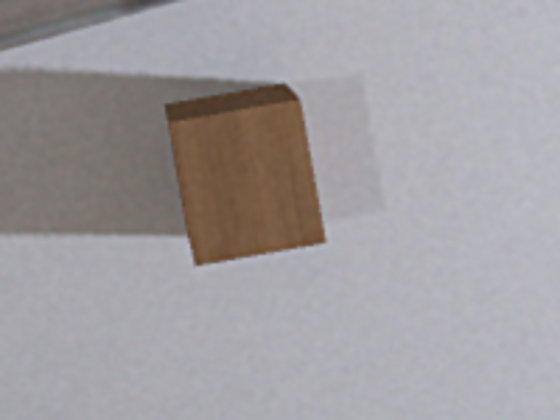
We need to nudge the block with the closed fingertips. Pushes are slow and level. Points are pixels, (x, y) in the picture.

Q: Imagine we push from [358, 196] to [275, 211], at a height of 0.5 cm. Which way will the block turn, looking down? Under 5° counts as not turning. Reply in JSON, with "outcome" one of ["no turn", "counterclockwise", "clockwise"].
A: {"outcome": "clockwise"}
